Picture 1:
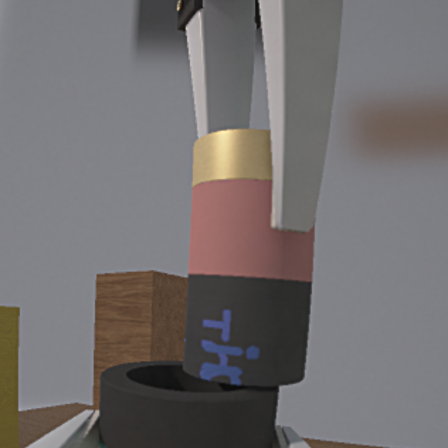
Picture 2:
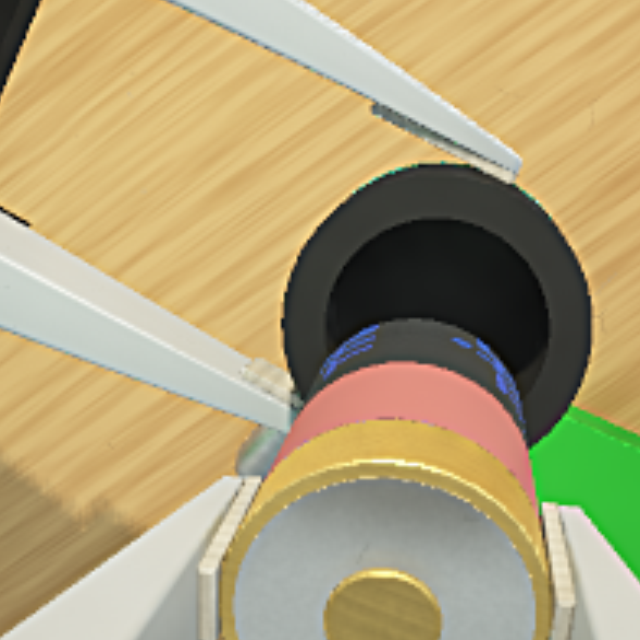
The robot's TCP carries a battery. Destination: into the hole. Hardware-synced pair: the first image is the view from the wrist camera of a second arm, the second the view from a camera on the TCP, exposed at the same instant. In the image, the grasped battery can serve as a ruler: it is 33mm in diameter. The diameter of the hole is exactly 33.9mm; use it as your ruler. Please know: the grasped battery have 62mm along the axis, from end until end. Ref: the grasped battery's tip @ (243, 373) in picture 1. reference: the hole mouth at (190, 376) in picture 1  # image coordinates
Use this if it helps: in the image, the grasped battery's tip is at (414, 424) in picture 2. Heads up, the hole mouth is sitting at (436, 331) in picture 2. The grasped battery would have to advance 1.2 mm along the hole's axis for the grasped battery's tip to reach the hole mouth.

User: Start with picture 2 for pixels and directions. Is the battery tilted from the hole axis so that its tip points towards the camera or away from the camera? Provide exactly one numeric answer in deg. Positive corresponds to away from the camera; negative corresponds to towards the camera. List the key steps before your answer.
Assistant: If it were straight, the battery would be seen about 18° from end-on
It's seen about 18° from end-on
Its rear end leans 18 - 18 = 0°
Answer: 0

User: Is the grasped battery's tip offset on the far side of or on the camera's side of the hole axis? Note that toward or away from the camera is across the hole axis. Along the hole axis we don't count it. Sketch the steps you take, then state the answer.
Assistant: Picture 2: tip at (414, 424), hole at (436, 331)
Picture 1: tip at (243, 373), hole at (190, 376)
Let g be the gap along the axis, d the offset away from picture 2's camera, and s the offset to the right in picture 2
s ≈ -1.5 mm
In picture 2 it looks 14.4 mm out along the axis: 0.23 g + 0.97 d + 0.02 s = 14.4
In picture 1 it looks 1.8 mm out along the axis: 0.98 g + 0.06 d + 0.2 s = 1.8
Solving: g = 1.3 mm, d = 14.6 mm
Answer: far side
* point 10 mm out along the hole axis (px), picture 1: (192, 339)
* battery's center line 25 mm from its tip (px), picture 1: (250, 279)
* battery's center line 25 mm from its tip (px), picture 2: (404, 485)
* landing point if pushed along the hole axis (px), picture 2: (414, 422)
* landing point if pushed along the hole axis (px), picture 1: (243, 377)

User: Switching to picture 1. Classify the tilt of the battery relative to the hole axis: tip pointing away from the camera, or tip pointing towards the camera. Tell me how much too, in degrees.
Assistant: 0°
